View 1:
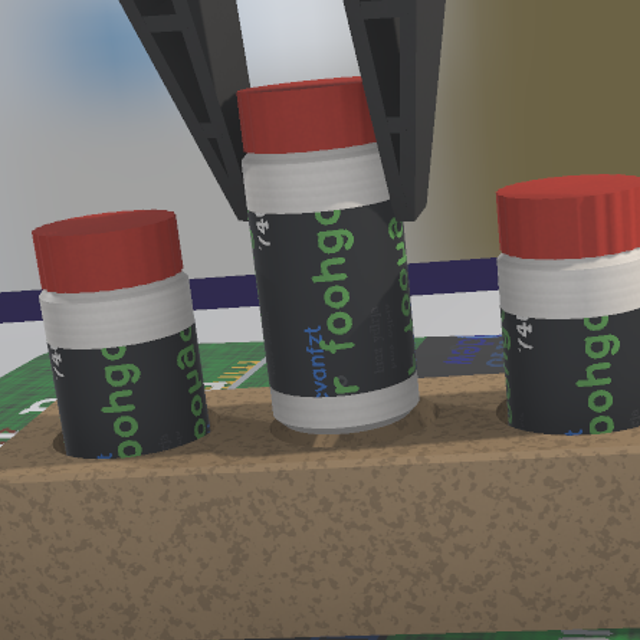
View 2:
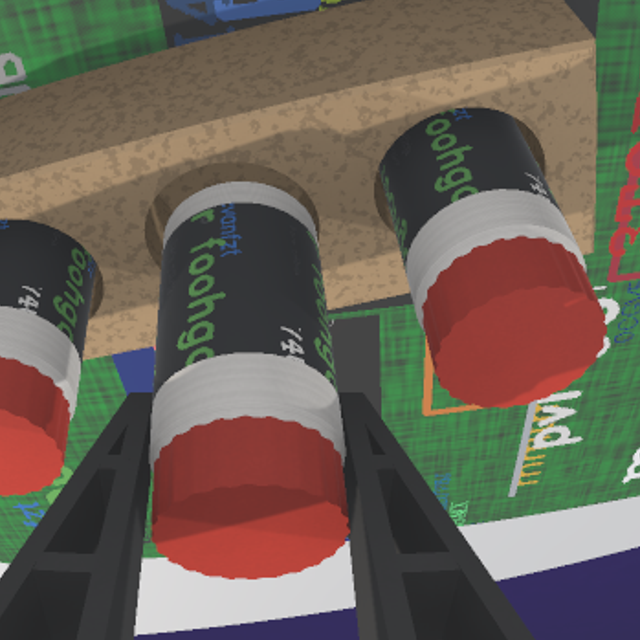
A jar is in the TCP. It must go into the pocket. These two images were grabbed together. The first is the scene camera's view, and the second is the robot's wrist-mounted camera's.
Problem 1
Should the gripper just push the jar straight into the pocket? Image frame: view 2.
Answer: Yes. It's lined up and straight, so guide it straight in.
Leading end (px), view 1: [347, 413]
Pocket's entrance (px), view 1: [354, 418]
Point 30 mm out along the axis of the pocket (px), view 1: [340, 285]
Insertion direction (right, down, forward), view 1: [0.10, 0.95, 0.28]
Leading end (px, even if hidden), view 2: [240, 237]
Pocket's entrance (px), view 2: [232, 234]
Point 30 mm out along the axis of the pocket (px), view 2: [234, 337]
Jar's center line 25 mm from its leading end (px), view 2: [242, 322]
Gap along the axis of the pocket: 1 mm
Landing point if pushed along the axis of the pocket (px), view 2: [239, 233]
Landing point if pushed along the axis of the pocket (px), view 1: [347, 418]
